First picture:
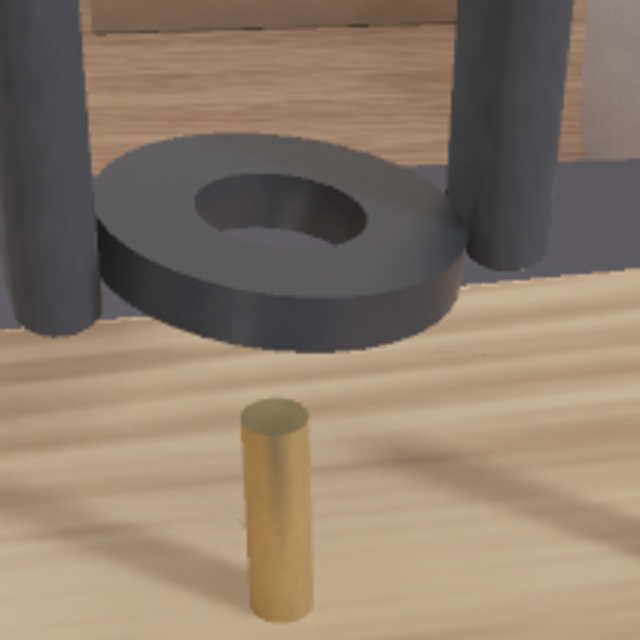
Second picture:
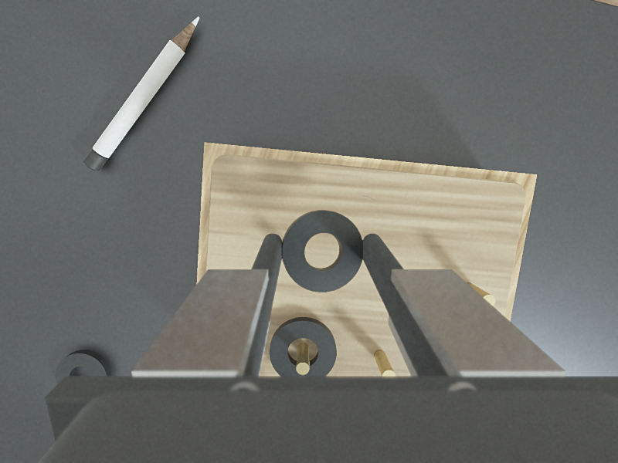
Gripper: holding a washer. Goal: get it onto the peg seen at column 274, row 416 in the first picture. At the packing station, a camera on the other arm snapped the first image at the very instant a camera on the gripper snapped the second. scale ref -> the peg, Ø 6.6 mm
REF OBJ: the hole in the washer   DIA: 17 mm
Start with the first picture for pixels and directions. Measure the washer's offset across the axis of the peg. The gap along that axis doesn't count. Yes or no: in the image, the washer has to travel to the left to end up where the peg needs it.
Yes
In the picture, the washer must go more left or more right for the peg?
More left
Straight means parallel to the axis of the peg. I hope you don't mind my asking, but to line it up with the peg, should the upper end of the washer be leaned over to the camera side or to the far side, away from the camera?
Camera side
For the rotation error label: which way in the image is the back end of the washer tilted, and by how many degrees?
Right, 8°
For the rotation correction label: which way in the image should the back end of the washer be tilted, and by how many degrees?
Left, 8°
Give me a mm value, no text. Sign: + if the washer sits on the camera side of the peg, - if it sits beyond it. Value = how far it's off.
-18.7
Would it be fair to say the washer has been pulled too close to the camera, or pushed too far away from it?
pushed
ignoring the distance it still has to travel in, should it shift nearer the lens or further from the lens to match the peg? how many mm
nearer the lens, 18.7 mm
